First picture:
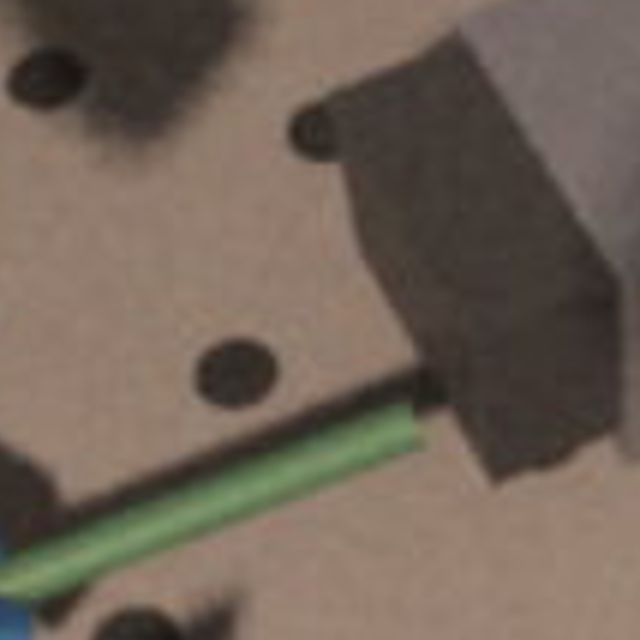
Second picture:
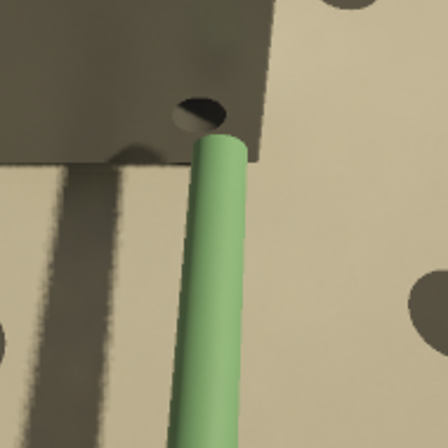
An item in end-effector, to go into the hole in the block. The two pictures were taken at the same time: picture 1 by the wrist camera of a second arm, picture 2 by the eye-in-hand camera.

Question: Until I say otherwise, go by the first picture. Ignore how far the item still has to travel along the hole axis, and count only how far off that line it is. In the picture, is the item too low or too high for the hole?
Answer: It's too low in the picture.
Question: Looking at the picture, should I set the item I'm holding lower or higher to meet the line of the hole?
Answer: higher
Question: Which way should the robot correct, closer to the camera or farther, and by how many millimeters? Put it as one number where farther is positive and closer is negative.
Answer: +3 mm
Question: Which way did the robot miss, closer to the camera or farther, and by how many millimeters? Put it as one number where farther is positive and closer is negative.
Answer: -3 mm
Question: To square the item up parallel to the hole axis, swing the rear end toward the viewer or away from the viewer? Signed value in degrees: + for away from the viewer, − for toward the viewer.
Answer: -6.1
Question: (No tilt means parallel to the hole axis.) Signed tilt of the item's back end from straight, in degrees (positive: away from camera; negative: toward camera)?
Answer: +6.1°
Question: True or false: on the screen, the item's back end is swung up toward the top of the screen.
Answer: True
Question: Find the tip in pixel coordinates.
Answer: x=415, y=422
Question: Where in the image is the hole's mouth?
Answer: x=458, y=396
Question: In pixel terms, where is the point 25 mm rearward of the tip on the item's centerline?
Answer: x=251, y=488
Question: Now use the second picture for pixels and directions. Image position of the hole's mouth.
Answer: x=199, y=115
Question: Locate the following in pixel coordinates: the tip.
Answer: x=219, y=150
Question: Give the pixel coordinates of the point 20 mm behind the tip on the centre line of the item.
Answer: x=211, y=296
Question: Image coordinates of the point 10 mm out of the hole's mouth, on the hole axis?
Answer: x=200, y=174
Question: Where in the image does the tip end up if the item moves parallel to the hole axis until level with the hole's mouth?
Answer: x=217, y=105
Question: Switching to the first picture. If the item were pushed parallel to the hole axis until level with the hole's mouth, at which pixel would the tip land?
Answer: x=465, y=401
